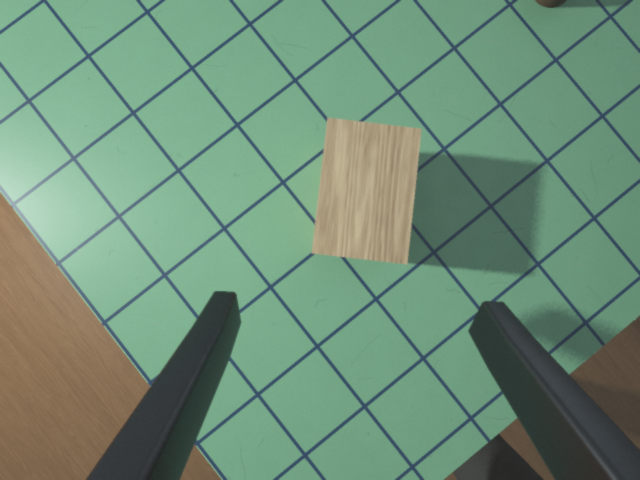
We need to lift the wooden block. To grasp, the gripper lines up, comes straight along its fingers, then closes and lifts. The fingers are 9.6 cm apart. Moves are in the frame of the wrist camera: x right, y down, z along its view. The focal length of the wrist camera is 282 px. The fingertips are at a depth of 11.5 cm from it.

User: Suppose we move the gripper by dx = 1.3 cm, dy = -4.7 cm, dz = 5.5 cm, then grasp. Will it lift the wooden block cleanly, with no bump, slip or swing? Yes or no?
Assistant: Yes

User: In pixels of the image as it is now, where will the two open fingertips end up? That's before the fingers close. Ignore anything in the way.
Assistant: [287, 208] and [446, 215]

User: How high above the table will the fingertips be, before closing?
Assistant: 3.1 cm

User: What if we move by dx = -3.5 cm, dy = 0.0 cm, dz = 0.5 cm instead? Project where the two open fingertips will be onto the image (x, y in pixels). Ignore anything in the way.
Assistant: [160, 306] and [387, 314]

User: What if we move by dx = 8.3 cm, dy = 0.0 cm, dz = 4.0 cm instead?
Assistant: [412, 290] and [585, 297]

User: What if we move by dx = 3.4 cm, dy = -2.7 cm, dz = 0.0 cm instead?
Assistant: [321, 242] and [556, 251]
